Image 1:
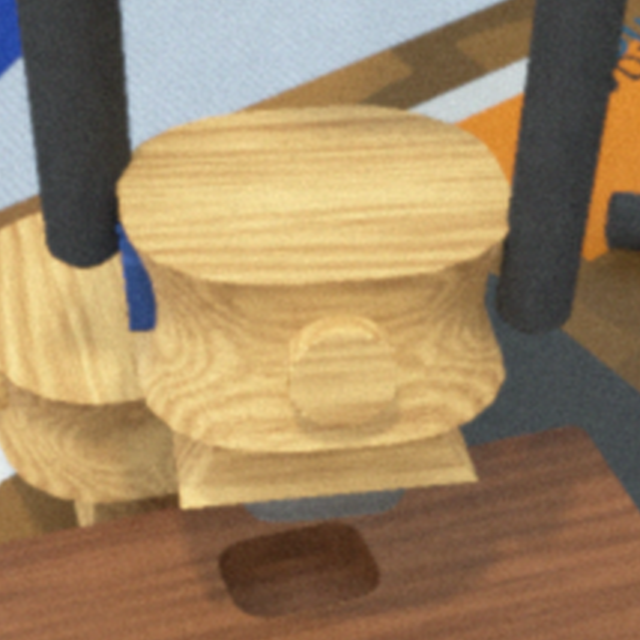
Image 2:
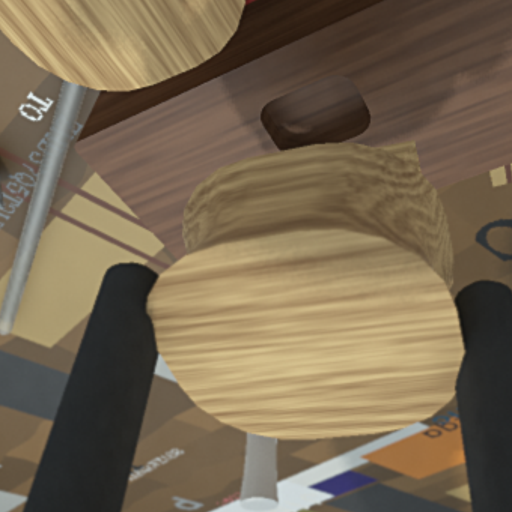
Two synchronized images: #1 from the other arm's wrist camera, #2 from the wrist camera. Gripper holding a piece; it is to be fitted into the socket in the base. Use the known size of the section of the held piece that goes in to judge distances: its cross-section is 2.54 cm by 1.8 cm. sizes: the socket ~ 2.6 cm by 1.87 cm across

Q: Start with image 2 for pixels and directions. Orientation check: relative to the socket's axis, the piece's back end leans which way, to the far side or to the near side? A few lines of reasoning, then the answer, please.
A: Tip at (327, 189)
30 mm back along its center line: (316, 275)
If it were straight, that would be at (325, 286)
The difference has a component of 10.3 px to the near side
At about 3.39 px/mm, that's 10.3 / 3.39 = 3.0 mm
Its back end leans asin(3.0 / 30) = 6° that way, so its tip points to the far side
Final answer: Near side

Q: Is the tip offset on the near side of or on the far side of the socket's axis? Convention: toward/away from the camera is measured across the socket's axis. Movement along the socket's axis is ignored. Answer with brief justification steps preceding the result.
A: Image 2: tip at (327, 189), socket at (315, 118)
Image 1: tip at (320, 485), socket at (299, 568)
Let g be the gap along the axis, d the offset away from image 2's camera, and s the offset to the right in image 2
s ≈ 3.6 mm
In image 2 it looks 15.8 mm out along the axis: 0.56 g + 0.83 d - 0.02 s = 15.8
In image 1 it looks 13.1 mm out along the axis: 0.7 g - 0.71 d - 0.11 s = 13.1
Solving: g = 23.0 mm, d = 3.6 mm
Final answer: Far side

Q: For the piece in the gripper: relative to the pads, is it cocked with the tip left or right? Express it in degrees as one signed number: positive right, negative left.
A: 4

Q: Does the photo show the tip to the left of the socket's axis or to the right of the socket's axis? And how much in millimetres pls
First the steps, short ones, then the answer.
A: Tip at (327, 189), socket at (315, 118)
Gap along the axis ≈ 23.1 mm
Pushed straight in, it lands at (329, 131)
Its miss has a component of 14.3 px right
Scale that way ≈ 3.96 px/mm
Offset = 14.3 / 3.96 = 3.6 mm
Final answer: Right, 3.6 mm

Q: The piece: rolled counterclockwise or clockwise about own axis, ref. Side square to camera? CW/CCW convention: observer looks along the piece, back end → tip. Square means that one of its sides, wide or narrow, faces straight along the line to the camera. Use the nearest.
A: Counterclockwise

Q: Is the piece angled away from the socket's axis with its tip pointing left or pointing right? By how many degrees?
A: Right, 3°

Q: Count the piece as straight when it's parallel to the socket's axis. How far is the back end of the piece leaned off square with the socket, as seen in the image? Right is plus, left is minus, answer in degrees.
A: -3°

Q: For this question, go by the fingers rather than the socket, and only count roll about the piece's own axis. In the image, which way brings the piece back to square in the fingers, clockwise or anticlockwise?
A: clockwise

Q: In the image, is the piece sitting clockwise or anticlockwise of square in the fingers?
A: anticlockwise

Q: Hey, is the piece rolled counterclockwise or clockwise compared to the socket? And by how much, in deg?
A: Clockwise, 11°

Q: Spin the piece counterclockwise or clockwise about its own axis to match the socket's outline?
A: Counterclockwise
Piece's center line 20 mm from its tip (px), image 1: (318, 375)
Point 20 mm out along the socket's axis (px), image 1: (301, 481)
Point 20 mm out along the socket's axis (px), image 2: (313, 168)
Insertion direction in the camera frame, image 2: [0.03, -0.73, 0.69]
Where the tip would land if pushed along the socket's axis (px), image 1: (317, 586)

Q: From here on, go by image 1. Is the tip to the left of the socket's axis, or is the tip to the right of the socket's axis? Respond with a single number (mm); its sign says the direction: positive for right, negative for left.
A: 3.1

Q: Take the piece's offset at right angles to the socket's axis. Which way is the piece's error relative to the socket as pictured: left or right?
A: Right

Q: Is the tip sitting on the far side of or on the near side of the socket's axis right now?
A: Near side

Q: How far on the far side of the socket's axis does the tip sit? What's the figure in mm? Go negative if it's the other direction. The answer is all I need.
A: -4.1
